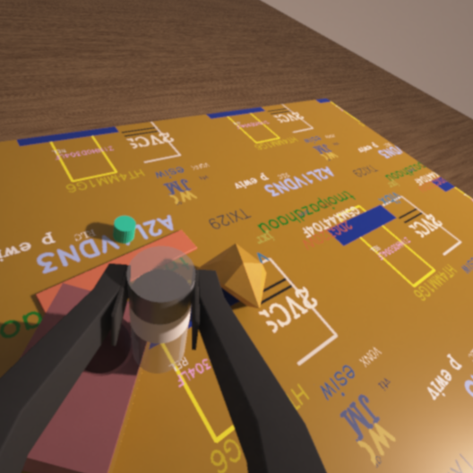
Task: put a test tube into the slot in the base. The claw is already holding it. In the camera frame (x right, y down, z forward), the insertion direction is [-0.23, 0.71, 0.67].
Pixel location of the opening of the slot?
(102, 342)
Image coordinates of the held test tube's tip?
(158, 347)
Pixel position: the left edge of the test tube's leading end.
(135, 345)
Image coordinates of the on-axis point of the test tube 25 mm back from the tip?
(159, 322)
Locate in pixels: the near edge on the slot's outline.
(94, 371)
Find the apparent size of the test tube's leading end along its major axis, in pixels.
47
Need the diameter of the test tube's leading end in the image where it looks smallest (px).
45
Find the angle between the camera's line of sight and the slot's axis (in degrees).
24
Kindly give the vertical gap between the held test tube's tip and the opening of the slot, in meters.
0.003
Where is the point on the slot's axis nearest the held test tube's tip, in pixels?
(102, 339)
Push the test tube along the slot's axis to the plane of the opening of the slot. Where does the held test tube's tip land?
(158, 349)
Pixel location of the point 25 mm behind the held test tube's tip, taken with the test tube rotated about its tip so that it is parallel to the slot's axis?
(166, 324)
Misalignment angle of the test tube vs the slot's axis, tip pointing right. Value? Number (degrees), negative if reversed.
7
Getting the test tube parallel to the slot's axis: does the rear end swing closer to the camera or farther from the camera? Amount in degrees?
1° closer
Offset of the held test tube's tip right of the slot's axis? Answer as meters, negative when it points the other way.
0.028
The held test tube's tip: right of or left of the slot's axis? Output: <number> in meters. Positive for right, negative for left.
0.028
